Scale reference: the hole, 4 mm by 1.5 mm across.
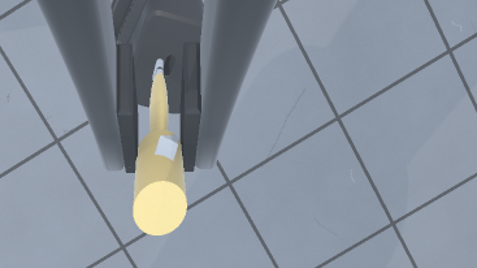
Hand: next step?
Swing the held component's back end 2° right, pivoting on its tip. Twist it 3° clockwise, as seen from its back end. Shift the held component 2.0 mm right and 0.5 mm to the far side. Then guide it straight in.
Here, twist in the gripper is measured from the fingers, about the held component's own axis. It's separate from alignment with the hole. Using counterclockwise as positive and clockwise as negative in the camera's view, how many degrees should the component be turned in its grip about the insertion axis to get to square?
+16°
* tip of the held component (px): (157, 67)
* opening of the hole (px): (168, 65)
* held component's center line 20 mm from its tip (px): (158, 118)
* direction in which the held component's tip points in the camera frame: [0.02, -0.61, 0.79]
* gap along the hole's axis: 1.7 mm
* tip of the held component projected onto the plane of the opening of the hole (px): (157, 64)
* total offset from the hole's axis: 2.1 mm
